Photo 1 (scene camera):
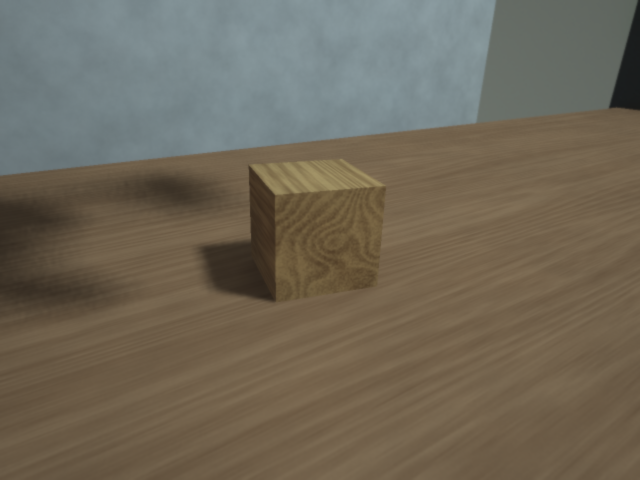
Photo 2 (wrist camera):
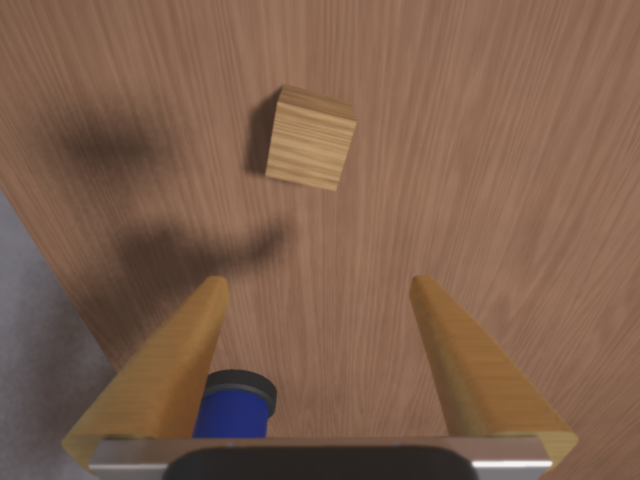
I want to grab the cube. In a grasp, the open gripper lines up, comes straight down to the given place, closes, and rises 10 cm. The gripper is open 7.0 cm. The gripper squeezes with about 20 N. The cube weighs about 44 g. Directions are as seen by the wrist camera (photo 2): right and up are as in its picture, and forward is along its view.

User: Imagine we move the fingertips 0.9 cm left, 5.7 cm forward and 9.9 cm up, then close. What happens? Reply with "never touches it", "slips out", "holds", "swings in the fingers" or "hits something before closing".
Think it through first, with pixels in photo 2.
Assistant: Open fingertips: (240, 93) and (367, 92)
Their height above the table: 2.2 cm
Way in: clear.
The fingers overlap it by 2.0 cm from their tips.
They meet a corner or a slope.
That's too steep for friction to hold.
Answer: slips out

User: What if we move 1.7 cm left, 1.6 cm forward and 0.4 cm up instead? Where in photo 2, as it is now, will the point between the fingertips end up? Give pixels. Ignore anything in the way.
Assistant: (280, 271)

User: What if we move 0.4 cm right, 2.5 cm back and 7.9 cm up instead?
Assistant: (331, 45)

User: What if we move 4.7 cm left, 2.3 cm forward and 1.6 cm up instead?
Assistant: (214, 243)

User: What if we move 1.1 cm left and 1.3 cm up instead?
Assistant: (290, 252)

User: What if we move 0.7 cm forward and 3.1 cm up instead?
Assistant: (319, 208)

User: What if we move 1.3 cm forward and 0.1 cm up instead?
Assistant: (319, 281)

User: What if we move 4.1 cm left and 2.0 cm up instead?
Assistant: (213, 233)

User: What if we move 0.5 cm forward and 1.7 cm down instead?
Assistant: (319, 328)
